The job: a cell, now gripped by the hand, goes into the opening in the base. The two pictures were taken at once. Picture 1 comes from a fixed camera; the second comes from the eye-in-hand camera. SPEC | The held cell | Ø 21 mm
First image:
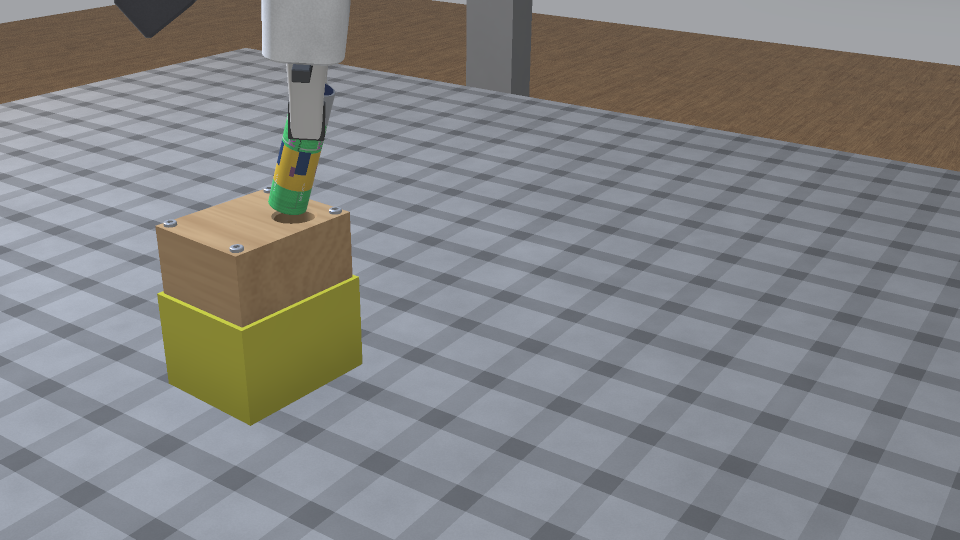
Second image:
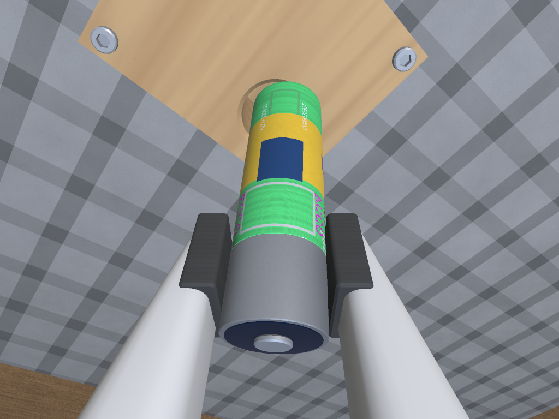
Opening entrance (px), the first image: (294, 215)
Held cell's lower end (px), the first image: (287, 205)
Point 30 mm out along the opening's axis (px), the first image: (290, 162)
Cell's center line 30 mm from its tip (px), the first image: (299, 156)
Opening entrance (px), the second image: (274, 117)
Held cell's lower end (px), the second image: (287, 110)
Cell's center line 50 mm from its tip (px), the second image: (278, 249)
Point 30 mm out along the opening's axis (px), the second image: (281, 161)
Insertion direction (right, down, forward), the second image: [-0.07, -0.59, 0.80]
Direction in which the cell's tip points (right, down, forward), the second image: [0.05, -0.79, 0.61]
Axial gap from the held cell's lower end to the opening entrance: 4.4 mm
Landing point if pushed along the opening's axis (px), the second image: (285, 105)
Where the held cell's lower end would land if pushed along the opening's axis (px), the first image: (287, 213)
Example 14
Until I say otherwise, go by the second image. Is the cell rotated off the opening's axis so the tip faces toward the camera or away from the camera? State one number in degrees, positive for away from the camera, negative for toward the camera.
-15
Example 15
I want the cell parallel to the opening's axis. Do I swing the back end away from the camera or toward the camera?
Toward
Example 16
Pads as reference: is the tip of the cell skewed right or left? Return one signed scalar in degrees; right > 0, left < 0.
2
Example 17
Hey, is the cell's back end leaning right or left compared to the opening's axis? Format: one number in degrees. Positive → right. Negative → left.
-9
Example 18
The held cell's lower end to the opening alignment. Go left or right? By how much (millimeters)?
Left, 4.2 mm
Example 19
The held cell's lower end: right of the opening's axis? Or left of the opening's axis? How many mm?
Right, 4.2 mm
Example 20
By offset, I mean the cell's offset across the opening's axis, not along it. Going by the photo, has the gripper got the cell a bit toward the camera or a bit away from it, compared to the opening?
A bit toward the camera, 3.0 mm.
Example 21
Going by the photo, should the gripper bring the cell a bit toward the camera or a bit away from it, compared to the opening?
A bit away from the camera, 3.0 mm.
